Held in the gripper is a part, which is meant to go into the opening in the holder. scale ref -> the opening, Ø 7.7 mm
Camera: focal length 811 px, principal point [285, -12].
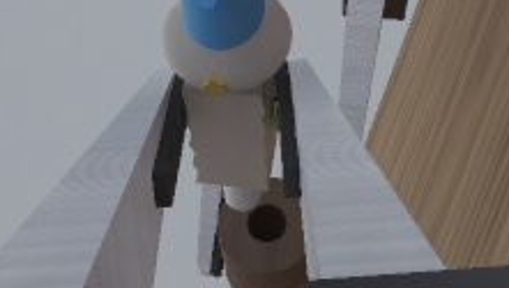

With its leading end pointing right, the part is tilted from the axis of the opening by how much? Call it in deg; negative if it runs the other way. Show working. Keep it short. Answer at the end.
Leading end at [242, 194]
50 mm back along its center line: [226, 24]
If it were straight, that would be at [221, 35]
The difference has a component of 5.5 px right
At about 7.28 px/mm, that's 5.5 / 7.28 = 0.8 mm
Its tail end leans asin(0.8 / 50) = 1° that way, so its leading end points left
So: -1
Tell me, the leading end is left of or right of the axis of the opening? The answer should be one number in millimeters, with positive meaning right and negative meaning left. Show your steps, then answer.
Leading end at [242, 194], opening at [267, 222]
Gap along the axis ≈ 13.5 mm
Pushed straight in, it lands at [246, 224]
Its miss has a component of 20.1 px left
Scale that way ≈ 5.07 px/mm
Offset = 20.1 / 5.07 = 4.0 mm
So: -4.0
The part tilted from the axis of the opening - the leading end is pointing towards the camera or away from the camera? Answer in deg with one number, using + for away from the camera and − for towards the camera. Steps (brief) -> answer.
If it were straight, the part would be seen about 25° from end-on
It's seen about 27° from end-on
Its tail end leans 27 - 25 = 2° away from the camera, so its leading end points towards the camera
So: -2
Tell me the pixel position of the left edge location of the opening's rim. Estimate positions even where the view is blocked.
[247, 225]
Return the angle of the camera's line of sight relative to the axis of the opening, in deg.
23 deg
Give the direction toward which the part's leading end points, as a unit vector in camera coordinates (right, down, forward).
[0.01, 0.66, 0.75]
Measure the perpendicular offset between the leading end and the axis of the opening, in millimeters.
4.0 mm
